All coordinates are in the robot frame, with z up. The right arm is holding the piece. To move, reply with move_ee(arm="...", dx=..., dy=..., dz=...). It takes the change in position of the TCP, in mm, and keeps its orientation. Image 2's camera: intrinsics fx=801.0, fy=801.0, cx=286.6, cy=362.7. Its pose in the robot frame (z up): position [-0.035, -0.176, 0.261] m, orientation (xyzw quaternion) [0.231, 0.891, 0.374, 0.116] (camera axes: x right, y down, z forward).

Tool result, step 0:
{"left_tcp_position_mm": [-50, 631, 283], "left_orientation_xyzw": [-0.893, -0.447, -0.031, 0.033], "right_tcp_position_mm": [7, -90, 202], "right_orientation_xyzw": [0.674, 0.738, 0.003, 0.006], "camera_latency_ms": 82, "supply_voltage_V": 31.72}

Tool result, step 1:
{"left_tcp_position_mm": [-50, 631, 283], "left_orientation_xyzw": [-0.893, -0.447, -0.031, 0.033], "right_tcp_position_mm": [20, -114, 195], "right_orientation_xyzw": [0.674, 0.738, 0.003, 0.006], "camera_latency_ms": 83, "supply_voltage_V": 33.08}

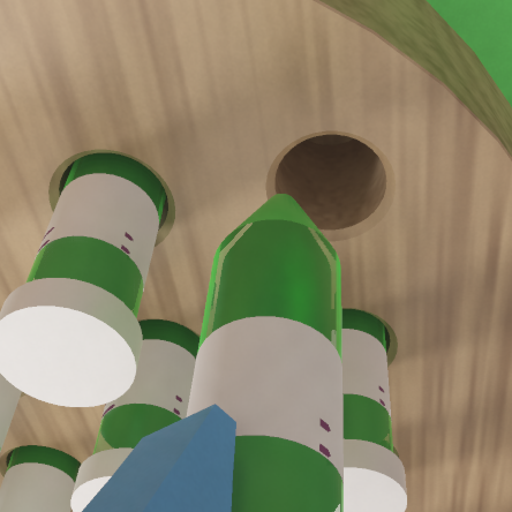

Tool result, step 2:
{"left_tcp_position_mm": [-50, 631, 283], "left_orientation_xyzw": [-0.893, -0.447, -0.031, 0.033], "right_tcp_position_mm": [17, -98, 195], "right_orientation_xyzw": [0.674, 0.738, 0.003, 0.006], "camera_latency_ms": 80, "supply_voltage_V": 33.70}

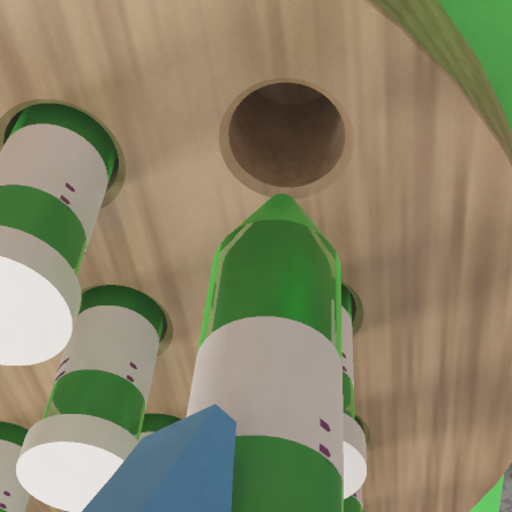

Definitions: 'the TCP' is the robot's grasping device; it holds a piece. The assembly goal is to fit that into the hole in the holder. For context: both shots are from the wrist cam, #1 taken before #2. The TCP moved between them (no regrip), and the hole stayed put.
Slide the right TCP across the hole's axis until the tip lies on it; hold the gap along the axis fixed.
move_ee(arm="right", dx=0, dy=0, dz=0)

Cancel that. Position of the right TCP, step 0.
[7, -90, 202]

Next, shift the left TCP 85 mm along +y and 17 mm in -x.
move_ee(arm="left", dx=-17, dy=85, dz=0)
